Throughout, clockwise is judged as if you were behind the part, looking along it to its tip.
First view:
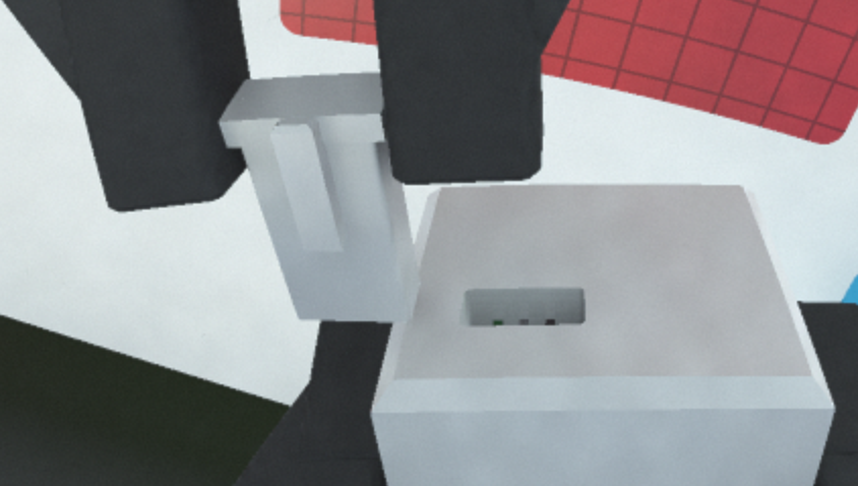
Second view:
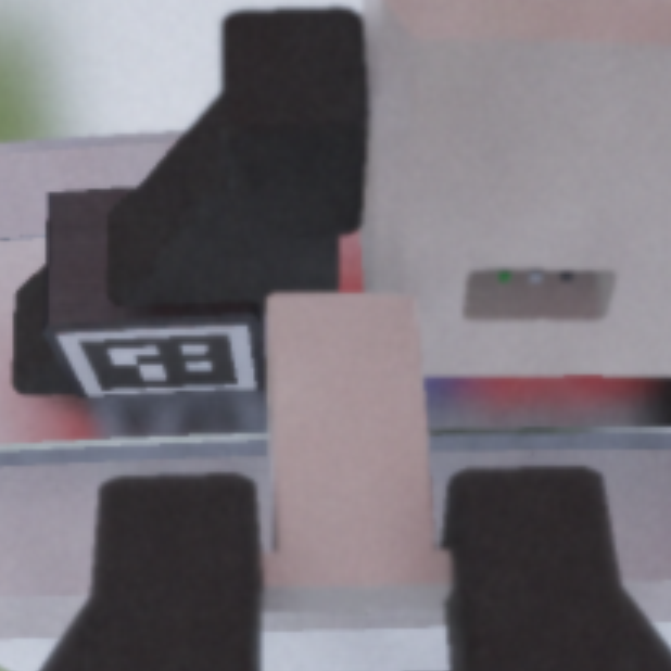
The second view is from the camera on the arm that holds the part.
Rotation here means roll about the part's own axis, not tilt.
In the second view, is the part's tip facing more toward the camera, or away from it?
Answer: Away

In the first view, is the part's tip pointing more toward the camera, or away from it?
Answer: Away

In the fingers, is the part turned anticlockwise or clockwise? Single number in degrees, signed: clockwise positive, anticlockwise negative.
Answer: 4

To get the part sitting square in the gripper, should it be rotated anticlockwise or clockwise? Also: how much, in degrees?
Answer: 4 degrees anticlockwise
